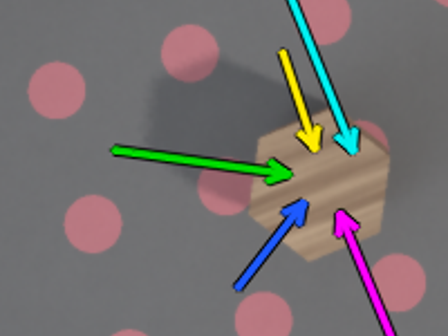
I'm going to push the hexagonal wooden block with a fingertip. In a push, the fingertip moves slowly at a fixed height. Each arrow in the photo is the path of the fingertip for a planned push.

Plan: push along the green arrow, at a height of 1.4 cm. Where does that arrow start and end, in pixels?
From (115, 150) to (287, 174)

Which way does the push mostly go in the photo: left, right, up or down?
right

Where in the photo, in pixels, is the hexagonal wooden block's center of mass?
(322, 177)

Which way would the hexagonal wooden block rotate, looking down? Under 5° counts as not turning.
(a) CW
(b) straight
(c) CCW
b
